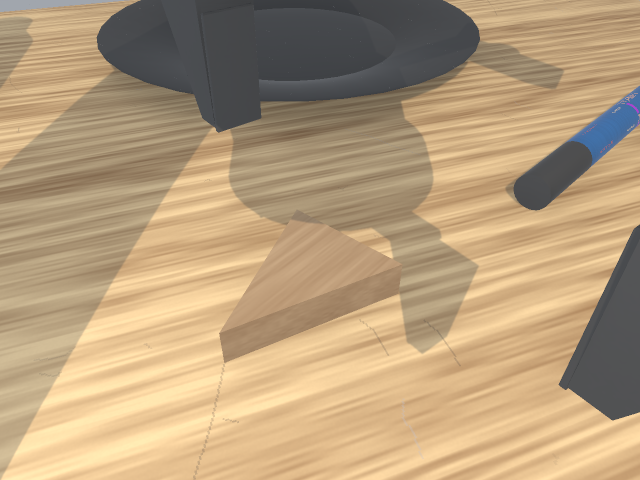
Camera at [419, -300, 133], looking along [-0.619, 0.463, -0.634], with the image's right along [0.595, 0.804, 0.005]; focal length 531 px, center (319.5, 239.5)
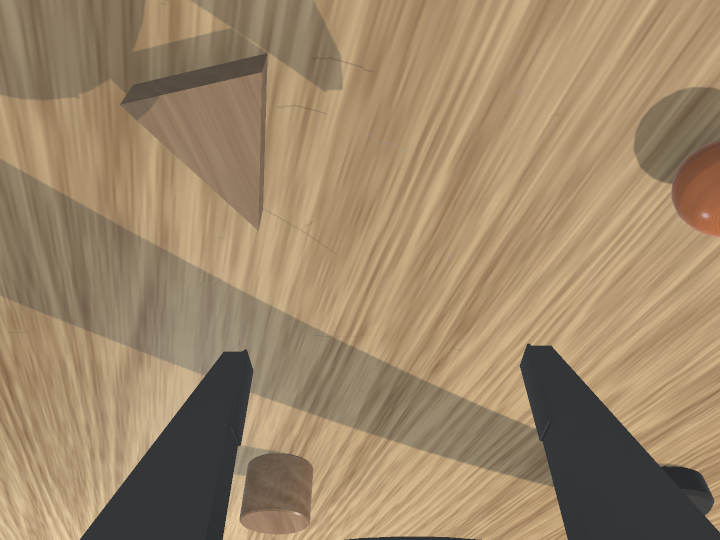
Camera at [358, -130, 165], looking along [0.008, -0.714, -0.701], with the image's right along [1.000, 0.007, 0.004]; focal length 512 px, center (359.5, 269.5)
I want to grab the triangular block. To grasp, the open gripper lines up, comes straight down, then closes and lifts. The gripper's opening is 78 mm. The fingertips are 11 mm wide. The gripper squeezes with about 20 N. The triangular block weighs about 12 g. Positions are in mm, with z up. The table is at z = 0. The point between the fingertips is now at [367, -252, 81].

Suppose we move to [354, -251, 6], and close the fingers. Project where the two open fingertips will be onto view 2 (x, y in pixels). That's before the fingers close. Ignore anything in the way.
[246, 197] and [447, 192]

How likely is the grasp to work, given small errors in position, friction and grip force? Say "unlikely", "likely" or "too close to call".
unlikely
